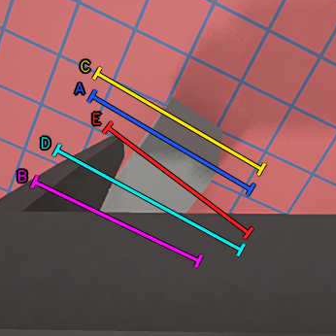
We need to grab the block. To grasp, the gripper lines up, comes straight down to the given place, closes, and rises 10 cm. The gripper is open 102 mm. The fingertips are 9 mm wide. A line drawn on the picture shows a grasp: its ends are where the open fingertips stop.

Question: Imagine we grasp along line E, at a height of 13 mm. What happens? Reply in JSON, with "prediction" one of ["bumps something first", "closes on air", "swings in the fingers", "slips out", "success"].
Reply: {"prediction": "success"}
